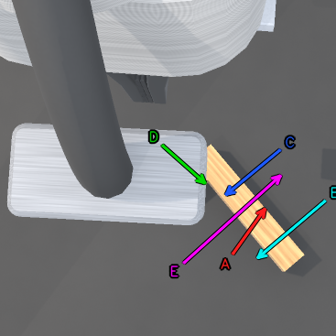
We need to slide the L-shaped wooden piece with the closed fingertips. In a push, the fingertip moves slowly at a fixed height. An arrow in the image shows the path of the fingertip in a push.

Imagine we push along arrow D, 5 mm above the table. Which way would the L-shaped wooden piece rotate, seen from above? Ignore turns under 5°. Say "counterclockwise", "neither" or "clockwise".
neither
